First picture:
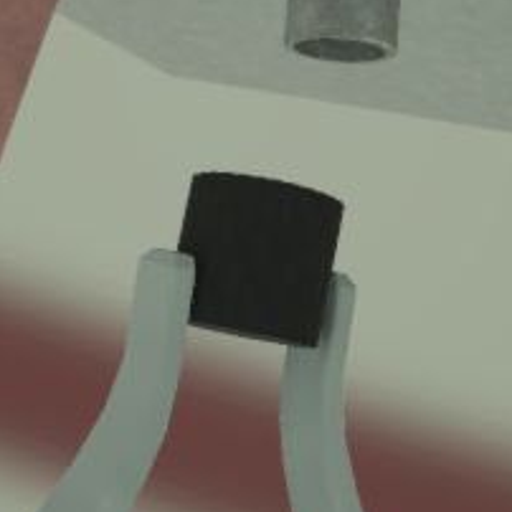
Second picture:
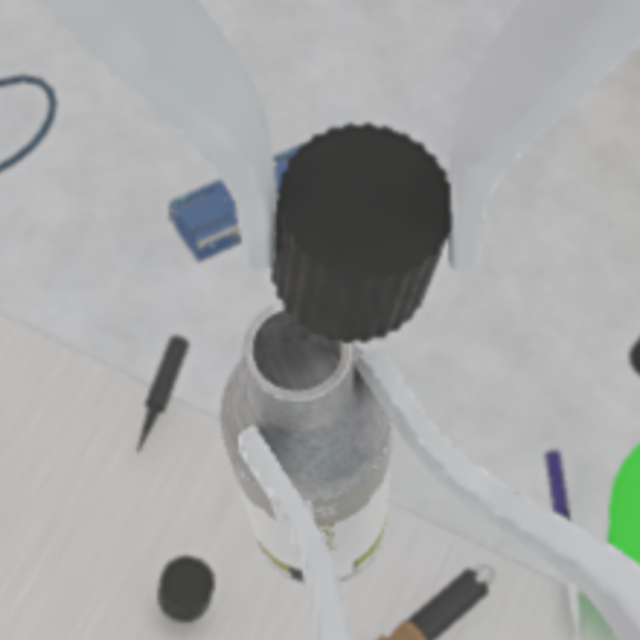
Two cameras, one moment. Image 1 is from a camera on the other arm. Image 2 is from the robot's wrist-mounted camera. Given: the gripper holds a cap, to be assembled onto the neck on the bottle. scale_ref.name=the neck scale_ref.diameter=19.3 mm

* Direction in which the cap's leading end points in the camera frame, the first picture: [0.20, -0.95, 0.25]
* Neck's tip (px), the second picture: (297, 348)
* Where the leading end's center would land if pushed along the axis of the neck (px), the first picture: (281, 42)
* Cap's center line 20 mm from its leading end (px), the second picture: (364, 210)
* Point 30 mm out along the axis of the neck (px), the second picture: (287, 275)
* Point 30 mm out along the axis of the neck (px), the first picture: (325, 227)
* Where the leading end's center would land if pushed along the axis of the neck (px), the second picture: (351, 331)
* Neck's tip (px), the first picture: (340, 50)
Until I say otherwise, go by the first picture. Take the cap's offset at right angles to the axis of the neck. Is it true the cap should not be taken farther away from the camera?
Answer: No
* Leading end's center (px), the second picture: (349, 269)
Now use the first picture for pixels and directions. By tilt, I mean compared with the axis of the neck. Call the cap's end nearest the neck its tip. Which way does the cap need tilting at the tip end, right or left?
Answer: Left
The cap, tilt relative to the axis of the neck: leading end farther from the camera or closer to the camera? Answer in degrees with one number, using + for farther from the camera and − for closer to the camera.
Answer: +4
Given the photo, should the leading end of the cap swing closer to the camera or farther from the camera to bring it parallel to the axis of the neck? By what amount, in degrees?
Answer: Closer, 4°
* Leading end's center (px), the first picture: (268, 191)
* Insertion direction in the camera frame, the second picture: [0.11, 0.36, 0.93]
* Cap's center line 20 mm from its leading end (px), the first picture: (244, 311)
